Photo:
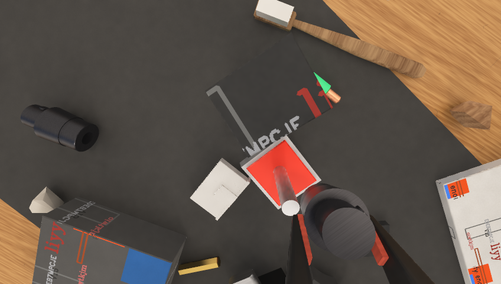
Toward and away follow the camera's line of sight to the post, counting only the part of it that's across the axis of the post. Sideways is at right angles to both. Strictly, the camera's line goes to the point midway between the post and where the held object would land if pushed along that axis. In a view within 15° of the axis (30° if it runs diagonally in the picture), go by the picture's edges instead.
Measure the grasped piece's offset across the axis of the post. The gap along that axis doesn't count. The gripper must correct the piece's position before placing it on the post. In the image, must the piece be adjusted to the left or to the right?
To the left
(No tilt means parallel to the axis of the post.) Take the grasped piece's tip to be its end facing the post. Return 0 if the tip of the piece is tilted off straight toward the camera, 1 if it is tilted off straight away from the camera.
1
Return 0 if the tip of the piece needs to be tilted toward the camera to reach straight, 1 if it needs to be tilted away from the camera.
0
